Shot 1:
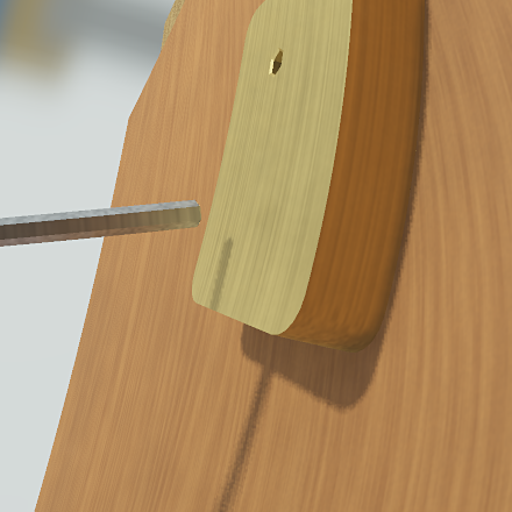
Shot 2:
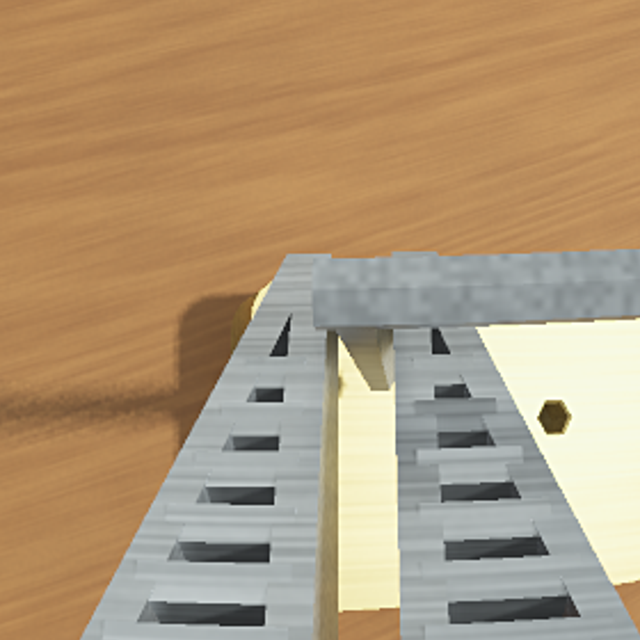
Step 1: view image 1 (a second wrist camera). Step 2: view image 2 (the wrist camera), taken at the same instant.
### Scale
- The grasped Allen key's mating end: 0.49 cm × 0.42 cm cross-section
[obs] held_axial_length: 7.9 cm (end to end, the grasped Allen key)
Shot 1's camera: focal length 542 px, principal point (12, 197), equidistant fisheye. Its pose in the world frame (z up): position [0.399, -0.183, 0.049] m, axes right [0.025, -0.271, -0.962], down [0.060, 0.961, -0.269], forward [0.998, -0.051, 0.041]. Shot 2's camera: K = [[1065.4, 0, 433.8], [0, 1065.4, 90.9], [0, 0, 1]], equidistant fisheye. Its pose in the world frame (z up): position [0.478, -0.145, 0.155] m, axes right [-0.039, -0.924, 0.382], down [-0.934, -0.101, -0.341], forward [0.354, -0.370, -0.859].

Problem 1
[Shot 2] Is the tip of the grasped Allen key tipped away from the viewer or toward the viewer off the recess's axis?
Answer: away
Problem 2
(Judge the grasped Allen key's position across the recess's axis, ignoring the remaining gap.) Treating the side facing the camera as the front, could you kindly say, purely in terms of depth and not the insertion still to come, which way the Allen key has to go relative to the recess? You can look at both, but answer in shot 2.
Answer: Toward the back
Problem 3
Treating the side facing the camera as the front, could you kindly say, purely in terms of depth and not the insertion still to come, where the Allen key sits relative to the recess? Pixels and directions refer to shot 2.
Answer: In front of it
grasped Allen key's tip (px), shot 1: (197, 213)
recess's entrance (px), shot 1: (276, 62)
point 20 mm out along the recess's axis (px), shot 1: (174, 27)
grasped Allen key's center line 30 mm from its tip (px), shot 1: (30, 229)
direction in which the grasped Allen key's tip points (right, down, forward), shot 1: [1.00, -0.09, 0.01]
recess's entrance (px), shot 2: (554, 417)
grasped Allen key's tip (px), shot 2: (380, 375)
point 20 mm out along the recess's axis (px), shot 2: (626, 405)
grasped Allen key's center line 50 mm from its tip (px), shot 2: (367, 337)
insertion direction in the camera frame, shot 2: [-0.38, 0.34, 0.86]
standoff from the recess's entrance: 7.0 mm
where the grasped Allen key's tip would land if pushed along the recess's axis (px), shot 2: (363, 380)
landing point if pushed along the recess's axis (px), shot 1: (232, 223)
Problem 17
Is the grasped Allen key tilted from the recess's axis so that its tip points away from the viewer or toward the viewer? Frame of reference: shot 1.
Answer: away
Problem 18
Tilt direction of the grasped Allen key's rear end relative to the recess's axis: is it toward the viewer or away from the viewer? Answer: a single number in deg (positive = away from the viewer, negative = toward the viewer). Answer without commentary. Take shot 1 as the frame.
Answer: -8
